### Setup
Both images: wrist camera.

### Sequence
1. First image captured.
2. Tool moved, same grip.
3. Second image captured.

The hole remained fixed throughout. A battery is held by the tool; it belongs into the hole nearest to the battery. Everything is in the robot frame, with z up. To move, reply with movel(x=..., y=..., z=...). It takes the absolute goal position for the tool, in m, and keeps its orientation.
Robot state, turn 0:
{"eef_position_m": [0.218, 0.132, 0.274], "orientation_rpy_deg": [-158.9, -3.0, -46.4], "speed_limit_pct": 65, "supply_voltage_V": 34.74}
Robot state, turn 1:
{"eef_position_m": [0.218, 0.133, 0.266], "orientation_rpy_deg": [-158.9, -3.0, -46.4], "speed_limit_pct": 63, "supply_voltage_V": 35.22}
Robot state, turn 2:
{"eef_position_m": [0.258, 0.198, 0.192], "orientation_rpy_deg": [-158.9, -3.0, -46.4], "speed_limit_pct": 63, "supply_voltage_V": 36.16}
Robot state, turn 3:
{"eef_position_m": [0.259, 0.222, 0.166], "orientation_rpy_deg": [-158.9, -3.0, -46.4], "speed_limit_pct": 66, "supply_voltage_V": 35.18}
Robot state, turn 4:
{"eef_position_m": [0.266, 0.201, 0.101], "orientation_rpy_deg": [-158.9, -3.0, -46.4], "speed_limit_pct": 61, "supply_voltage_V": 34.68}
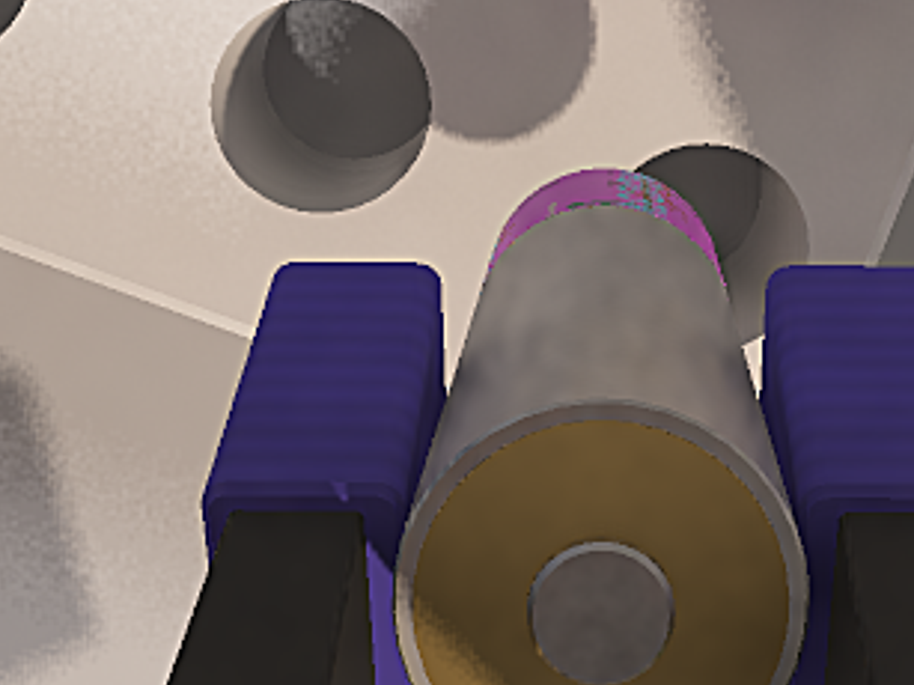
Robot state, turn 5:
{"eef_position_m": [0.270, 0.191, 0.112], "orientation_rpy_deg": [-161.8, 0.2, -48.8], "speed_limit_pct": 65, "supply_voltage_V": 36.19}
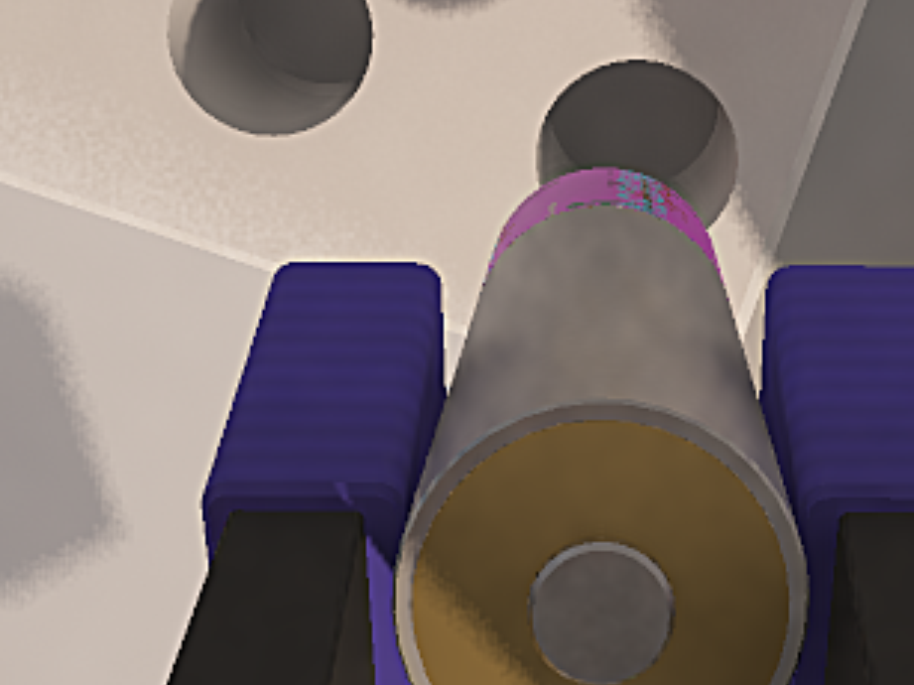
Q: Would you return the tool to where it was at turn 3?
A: movel(x=0.259, y=0.222, z=0.166)

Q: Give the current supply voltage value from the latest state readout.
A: 36.19 V
